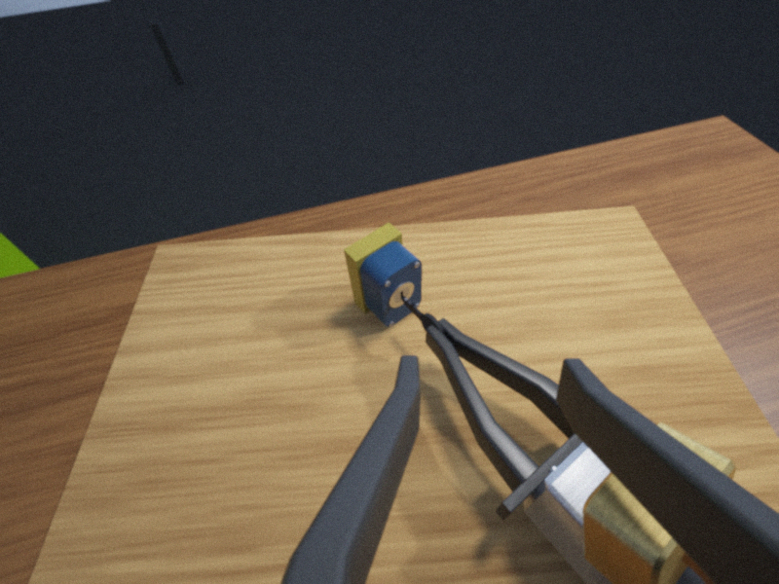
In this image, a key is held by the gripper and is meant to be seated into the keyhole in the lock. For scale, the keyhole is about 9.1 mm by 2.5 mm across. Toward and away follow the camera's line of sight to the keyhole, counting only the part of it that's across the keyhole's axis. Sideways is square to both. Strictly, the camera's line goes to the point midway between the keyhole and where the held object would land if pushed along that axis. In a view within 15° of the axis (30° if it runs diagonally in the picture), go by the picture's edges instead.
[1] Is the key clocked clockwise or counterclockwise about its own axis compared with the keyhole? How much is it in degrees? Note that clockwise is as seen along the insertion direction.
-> Hard to tell from this view: somewhere between 28° clockwise and 11° counterclockwise. A closer look or another angle would help.
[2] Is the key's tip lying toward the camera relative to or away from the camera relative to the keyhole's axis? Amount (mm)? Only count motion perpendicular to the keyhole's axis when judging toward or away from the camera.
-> Toward, 3.4 mm
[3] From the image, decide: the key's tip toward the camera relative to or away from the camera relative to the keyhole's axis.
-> Toward
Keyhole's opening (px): (401, 295)
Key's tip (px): (402, 297)
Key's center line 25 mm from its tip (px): (424, 320)
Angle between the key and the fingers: 0°
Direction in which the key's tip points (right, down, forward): [-0.60, -0.61, 0.51]
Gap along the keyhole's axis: 3.6 mm
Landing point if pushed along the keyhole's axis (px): (399, 294)
